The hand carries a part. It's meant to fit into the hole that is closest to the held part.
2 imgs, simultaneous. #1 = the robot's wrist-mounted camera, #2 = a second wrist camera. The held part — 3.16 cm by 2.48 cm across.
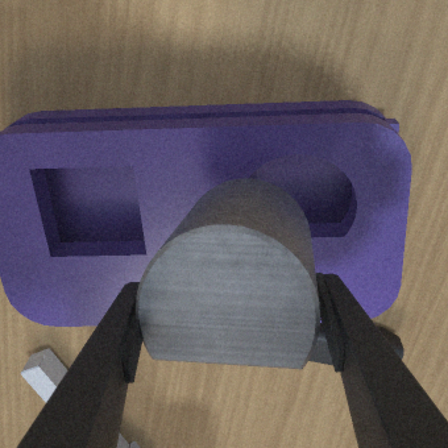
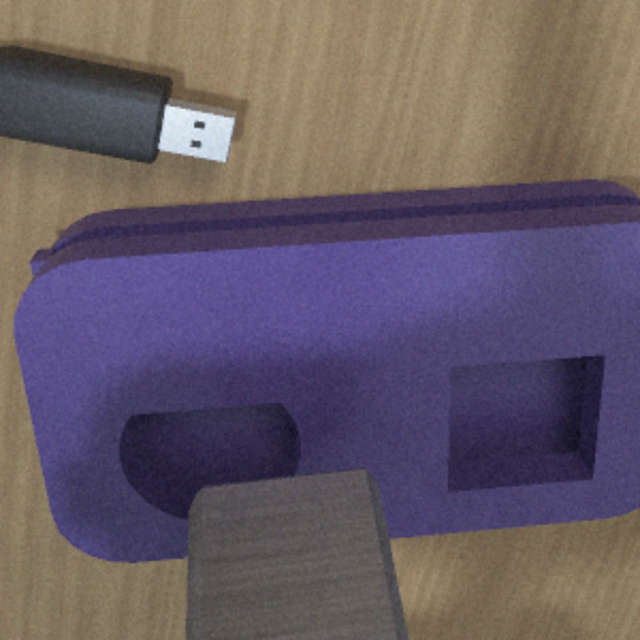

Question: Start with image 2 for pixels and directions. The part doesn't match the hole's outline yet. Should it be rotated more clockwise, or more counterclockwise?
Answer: It should be rotated more counterclockwise.
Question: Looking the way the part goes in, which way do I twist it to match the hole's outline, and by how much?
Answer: Counterclockwise, 2°
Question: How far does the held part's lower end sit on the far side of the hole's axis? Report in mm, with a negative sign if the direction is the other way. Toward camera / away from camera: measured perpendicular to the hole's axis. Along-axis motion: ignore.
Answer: -1.8
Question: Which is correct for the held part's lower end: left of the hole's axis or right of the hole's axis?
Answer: Right
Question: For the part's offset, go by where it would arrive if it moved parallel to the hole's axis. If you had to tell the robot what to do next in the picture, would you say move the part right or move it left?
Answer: I'd say move it left.
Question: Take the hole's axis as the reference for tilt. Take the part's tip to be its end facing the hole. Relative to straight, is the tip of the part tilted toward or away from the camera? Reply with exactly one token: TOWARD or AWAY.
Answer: TOWARD
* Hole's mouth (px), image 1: (297, 208)
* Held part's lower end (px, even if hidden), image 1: (247, 239)
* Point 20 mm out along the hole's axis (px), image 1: (303, 252)
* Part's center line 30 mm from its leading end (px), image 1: (231, 294)
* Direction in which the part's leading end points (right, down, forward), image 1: [0.10, -0.12, 0.99]
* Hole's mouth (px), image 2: (211, 452)
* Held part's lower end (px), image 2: (285, 504)
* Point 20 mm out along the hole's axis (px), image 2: (200, 545)
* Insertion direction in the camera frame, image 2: [-0.08, -0.33, 0.94]
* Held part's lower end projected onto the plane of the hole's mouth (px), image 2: (284, 444)
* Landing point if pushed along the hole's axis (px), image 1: (249, 210)
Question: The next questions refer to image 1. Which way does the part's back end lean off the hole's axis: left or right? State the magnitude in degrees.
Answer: Left, 3°
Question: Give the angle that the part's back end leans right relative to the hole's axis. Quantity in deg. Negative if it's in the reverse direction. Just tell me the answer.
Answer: -3
